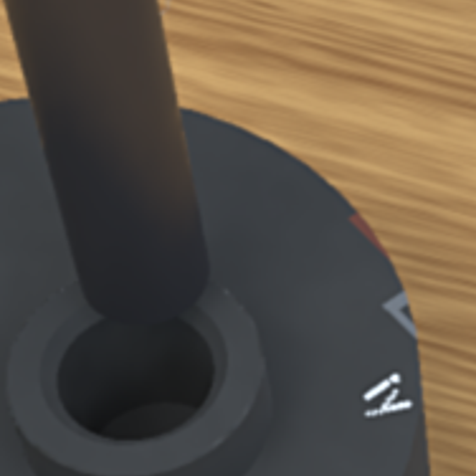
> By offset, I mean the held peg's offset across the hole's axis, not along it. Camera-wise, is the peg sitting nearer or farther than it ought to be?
farther
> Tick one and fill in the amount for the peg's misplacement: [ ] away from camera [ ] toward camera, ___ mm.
Away from camera, 12 mm
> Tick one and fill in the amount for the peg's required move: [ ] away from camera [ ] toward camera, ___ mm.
Toward camera, 12 mm
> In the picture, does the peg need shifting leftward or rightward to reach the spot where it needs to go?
It needs shifting leftward.
